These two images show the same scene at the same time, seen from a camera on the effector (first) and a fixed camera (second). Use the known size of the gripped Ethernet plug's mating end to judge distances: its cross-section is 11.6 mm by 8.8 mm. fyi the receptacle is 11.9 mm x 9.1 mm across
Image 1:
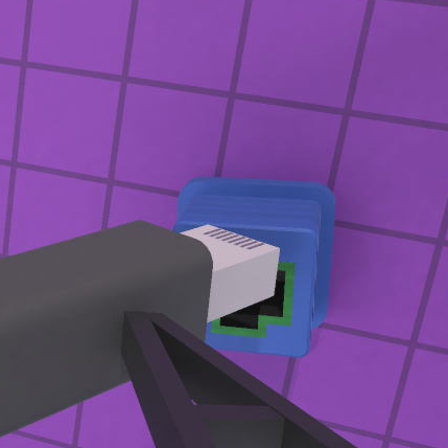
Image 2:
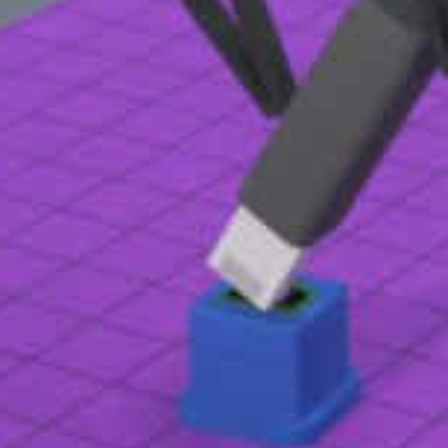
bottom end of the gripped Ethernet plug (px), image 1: [241, 258]
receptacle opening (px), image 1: [240, 290]
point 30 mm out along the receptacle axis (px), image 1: [211, 379]
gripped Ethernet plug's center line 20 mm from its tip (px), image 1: [140, 294]
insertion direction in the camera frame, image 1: [0.33, -0.30, 0.89]
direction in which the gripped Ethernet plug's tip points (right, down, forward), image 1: [0.76, -0.21, 0.61]
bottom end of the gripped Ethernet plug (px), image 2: [246, 280]
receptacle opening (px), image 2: [267, 294]
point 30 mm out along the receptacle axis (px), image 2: [263, 115]
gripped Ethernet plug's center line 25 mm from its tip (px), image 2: [316, 163]
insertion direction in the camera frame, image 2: [0.02, 0.93, 0.38]
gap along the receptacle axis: 5 mm
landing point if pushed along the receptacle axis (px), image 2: [247, 310]
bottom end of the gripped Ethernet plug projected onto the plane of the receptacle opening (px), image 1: [245, 247]
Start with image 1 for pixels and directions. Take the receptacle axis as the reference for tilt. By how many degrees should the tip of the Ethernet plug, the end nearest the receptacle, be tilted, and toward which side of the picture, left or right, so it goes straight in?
29° to the left
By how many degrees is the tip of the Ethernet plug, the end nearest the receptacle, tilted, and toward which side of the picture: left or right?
29° to the right
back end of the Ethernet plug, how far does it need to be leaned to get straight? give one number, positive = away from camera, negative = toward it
-8°
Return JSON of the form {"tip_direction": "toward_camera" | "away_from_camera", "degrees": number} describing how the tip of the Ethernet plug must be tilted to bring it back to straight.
{"tip_direction": "away_from_camera", "degrees": 8}
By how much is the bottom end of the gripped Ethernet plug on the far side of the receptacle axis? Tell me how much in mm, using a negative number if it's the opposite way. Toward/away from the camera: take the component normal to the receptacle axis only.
-6
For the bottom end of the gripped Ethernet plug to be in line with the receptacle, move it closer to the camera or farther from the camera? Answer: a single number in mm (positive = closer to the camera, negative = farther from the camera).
-6
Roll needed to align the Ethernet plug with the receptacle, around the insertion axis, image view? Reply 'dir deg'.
ccw 4
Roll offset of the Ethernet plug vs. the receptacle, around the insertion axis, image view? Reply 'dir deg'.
cw 4
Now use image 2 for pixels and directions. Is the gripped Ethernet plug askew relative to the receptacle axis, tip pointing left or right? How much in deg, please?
26° left
